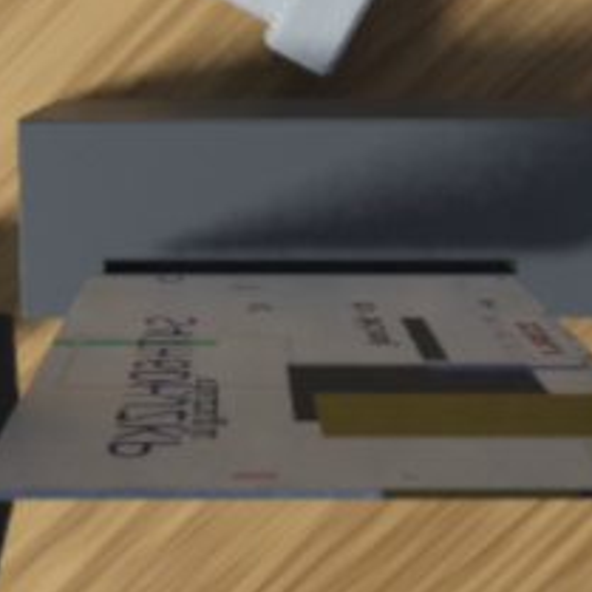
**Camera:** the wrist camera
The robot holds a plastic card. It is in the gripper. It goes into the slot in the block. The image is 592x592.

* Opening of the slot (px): [310, 266]
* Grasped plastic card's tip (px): [300, 280]
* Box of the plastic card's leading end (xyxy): [98, 276, 501, 283]
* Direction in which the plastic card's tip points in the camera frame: [0.00, -0.19, 0.98]
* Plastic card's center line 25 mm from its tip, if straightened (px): [310, 320]
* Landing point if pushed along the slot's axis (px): [297, 268]
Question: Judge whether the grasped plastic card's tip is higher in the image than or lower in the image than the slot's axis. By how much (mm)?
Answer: 0 mm
